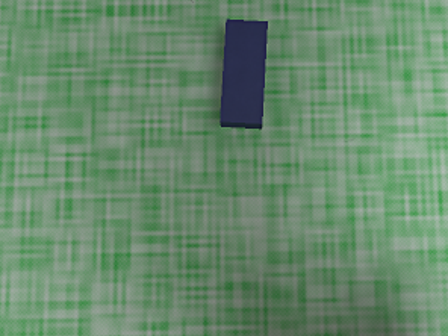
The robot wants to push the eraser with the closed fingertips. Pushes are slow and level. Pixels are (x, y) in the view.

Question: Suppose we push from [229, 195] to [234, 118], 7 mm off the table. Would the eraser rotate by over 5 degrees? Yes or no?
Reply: No
